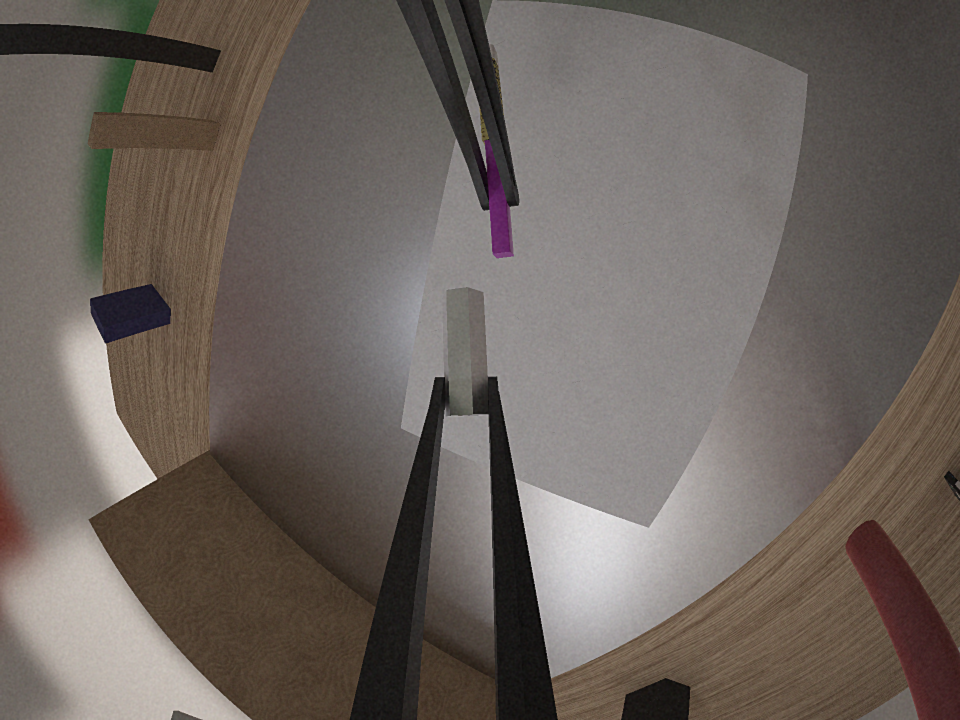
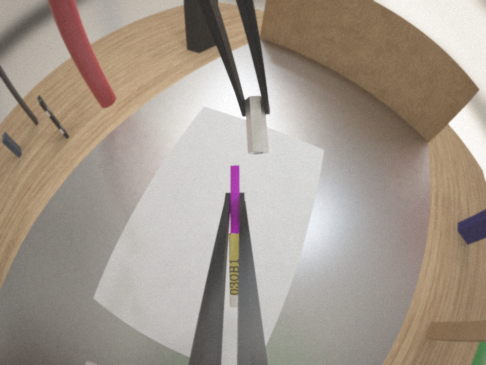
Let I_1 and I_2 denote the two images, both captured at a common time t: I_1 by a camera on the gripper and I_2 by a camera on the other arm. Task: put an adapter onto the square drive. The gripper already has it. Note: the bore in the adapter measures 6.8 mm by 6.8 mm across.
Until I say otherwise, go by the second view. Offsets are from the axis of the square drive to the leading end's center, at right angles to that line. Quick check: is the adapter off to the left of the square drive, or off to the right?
It's off to the right.
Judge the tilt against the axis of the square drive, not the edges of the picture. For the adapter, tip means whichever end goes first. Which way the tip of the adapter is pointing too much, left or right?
It points too much to the right.
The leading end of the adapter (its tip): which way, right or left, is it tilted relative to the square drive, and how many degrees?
Right, 2°
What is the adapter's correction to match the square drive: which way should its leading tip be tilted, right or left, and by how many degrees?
Left, 2 degrees
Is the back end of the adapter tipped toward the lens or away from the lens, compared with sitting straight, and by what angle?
Toward the lens, 9°
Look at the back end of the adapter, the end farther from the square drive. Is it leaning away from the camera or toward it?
Toward it
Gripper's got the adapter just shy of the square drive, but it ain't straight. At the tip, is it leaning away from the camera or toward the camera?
Away
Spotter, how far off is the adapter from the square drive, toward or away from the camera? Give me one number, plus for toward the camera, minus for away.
-5 mm
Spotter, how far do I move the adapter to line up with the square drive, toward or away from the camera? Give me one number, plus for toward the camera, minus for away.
+5 mm
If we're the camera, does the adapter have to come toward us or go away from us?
toward us
